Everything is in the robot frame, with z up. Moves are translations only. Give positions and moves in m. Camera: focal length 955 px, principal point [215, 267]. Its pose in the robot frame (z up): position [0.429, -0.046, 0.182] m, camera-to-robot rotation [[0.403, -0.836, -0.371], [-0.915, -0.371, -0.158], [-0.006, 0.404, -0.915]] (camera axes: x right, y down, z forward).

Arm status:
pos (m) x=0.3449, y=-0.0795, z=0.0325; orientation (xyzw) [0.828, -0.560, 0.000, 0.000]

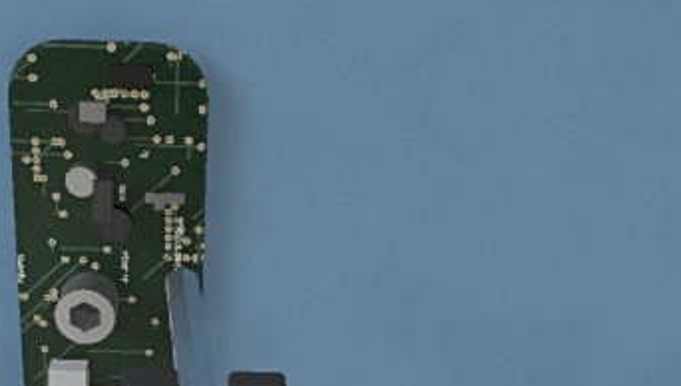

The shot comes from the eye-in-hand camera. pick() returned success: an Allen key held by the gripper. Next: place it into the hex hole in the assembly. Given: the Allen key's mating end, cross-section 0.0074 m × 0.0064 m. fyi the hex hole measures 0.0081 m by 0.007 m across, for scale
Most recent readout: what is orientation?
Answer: [0.828, -0.560, 0.000, 0.000]

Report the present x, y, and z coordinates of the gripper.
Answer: x=0.3449, y=-0.0795, z=0.0325

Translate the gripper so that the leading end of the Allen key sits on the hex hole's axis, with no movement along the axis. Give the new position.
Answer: x=0.3231, y=-0.0643, z=0.0325

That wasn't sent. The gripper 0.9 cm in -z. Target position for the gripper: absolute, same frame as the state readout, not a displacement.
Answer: x=0.3449, y=-0.0795, z=0.0235
